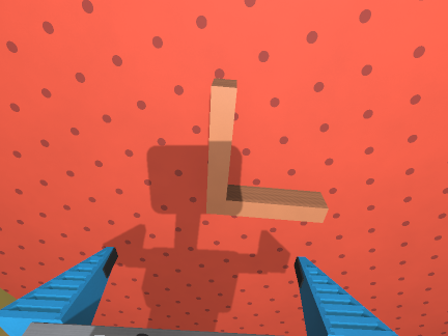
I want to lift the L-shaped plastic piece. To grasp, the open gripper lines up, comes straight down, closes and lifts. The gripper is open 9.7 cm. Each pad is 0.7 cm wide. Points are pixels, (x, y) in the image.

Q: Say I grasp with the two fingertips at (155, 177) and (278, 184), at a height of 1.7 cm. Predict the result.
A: It's held firmly, and lifts cleanly.
